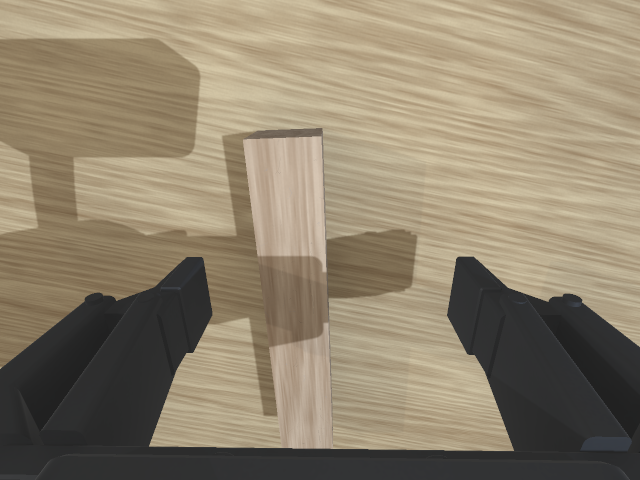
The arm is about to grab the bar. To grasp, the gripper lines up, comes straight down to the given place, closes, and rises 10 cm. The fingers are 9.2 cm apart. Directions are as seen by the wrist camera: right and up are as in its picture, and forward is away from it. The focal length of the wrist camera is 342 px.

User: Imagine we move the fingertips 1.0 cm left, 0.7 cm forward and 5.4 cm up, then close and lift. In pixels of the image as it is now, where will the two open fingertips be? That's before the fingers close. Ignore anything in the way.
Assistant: [188, 151] and [418, 149]

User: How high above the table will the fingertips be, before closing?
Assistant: 0.7 cm

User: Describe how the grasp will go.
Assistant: It's held firmly, and lifts cleanly.
